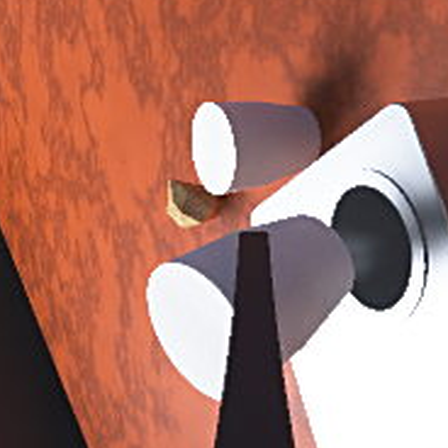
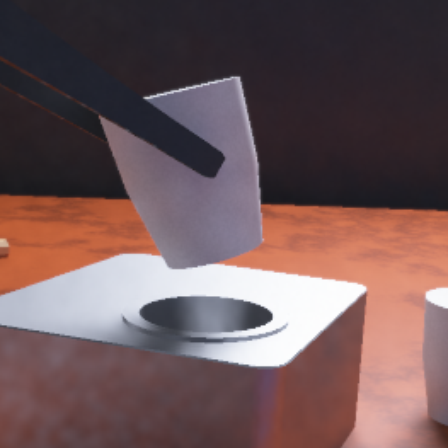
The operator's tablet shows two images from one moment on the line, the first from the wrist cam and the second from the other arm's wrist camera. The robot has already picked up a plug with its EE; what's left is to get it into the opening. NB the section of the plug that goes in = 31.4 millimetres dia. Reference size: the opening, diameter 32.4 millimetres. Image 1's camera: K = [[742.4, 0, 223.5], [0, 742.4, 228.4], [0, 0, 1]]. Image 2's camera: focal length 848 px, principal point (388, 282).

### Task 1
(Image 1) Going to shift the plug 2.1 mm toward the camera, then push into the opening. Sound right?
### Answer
No. Swing the plug's back end 15 degrees up in the image and 10 degrees away from the camera, pivoting on its leading end. Then make that move, and guide it straight in.
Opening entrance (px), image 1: (368, 248)
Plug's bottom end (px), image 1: (314, 259)
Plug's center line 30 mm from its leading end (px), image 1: (227, 314)
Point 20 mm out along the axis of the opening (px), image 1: (301, 262)
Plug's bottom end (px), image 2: (215, 252)
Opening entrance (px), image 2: (207, 312)
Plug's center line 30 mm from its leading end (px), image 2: (180, 131)
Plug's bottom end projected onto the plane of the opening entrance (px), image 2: (212, 311)
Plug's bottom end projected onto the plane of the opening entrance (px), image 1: (362, 248)
